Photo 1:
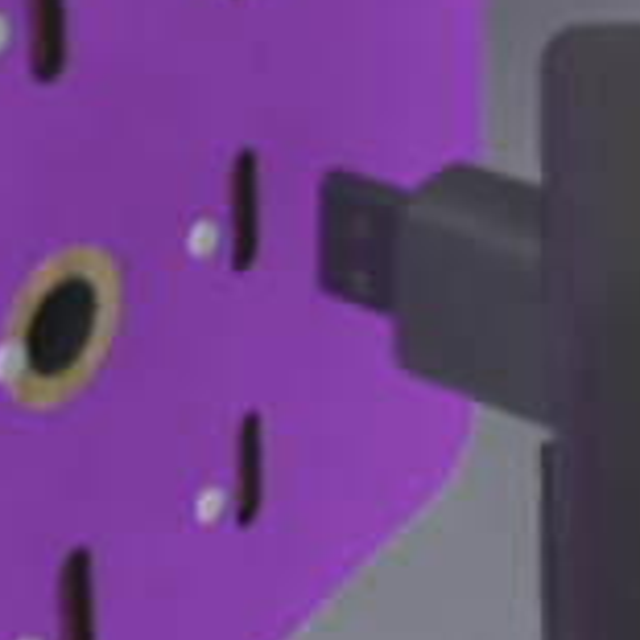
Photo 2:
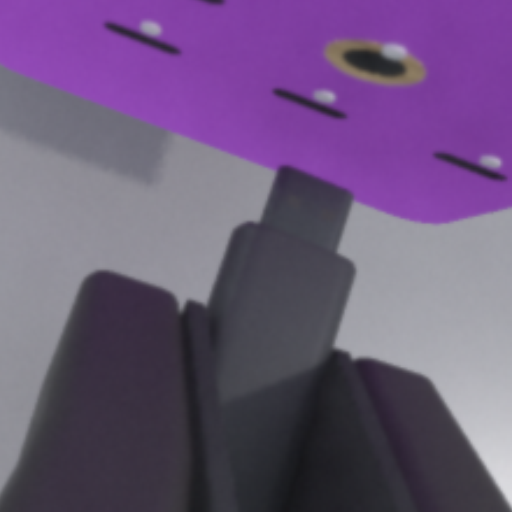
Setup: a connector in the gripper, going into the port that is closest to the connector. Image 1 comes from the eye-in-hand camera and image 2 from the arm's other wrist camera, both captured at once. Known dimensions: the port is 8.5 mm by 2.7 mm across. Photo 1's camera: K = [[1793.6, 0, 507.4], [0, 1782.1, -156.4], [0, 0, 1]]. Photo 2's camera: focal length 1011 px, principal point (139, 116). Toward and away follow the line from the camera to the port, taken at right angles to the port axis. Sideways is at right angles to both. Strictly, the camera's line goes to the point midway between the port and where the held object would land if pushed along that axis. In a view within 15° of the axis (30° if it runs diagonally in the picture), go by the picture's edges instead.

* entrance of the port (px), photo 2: (309, 104)
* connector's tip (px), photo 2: (317, 179)
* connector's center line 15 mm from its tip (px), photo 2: (270, 322)
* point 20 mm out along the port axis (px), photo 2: (255, 286)
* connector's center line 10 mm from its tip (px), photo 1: (471, 280)
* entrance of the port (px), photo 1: (243, 211)
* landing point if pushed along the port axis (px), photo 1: (217, 194)
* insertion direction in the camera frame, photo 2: [0.31, -0.91, 0.27]

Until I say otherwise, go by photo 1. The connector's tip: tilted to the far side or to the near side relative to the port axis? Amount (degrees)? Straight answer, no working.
near side, 1°
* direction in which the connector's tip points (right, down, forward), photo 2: [0.35, -0.90, 0.27]
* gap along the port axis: 8 mm
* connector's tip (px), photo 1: (326, 228)
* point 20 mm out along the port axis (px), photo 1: (520, 299)
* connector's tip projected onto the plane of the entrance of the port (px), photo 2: (338, 106)
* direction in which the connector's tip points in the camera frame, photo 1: [-0.86, -0.19, 0.46]

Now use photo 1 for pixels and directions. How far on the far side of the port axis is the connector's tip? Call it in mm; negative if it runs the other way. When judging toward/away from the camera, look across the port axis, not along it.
-3

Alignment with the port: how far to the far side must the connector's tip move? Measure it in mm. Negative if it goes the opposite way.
+3
